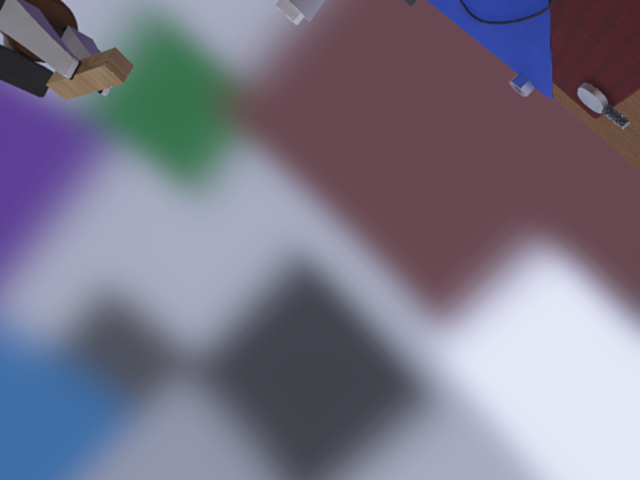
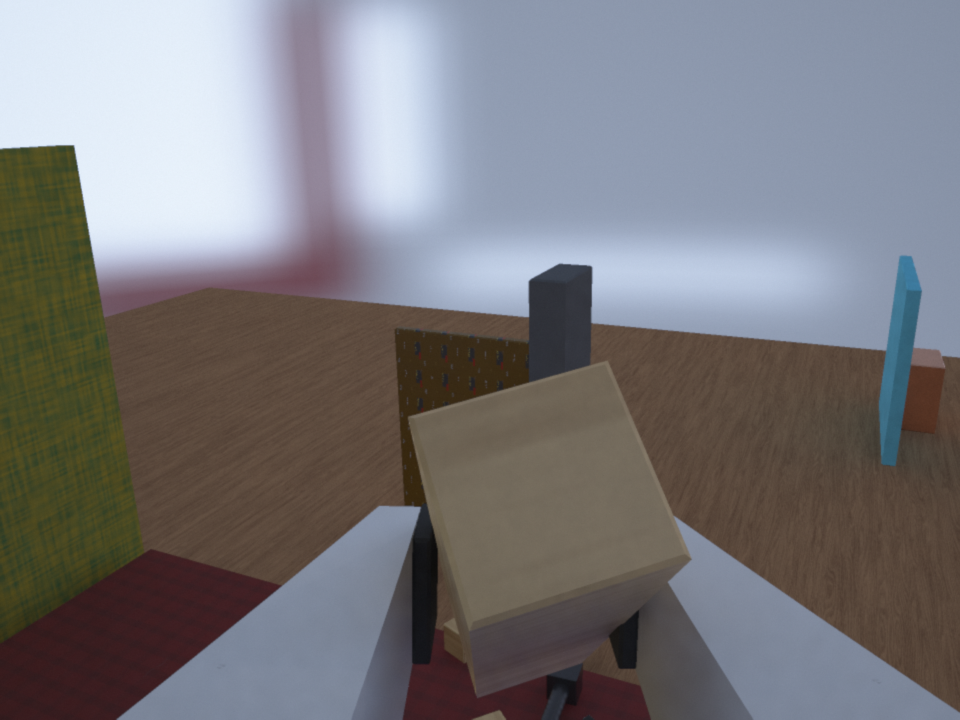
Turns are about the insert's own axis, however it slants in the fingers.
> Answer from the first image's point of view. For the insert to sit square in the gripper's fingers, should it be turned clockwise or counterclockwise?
counterclockwise
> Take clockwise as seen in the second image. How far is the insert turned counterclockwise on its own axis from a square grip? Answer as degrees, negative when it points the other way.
18.3
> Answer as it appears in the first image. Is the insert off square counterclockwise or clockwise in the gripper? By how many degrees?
clockwise, 18.3°
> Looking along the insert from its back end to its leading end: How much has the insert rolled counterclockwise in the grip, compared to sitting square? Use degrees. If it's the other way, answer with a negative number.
18.3
